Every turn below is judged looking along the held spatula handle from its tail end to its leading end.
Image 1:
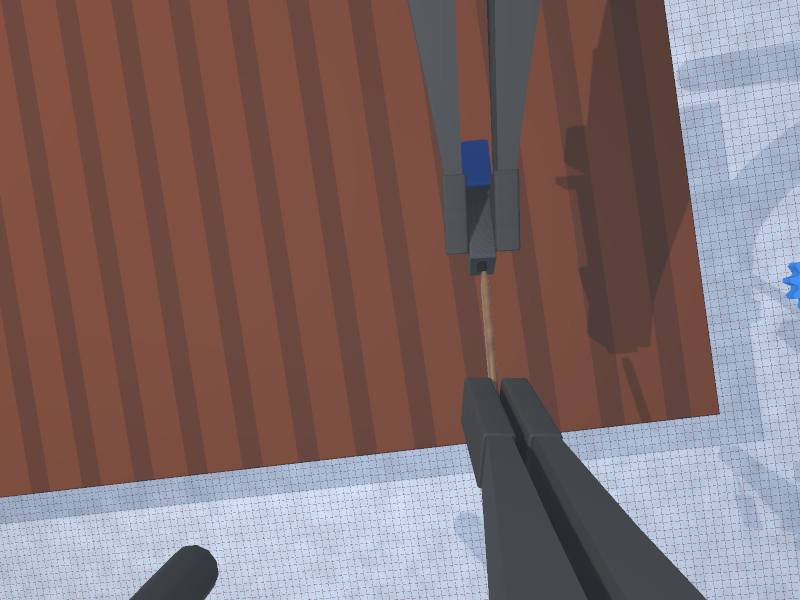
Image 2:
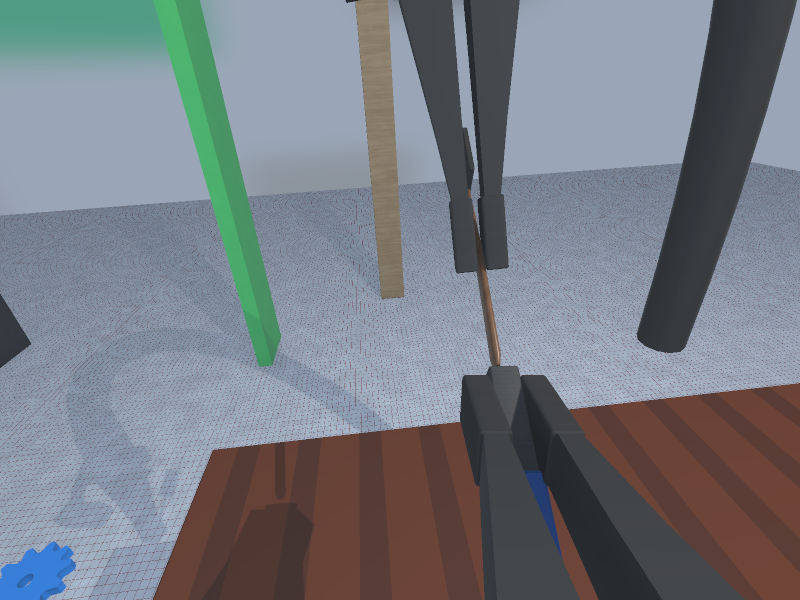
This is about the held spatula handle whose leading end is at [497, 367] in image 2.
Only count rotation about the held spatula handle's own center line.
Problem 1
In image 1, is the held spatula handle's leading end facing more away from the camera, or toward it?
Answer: Away

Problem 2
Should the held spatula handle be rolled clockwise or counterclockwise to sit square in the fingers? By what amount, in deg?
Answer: Clockwise, 9.4°
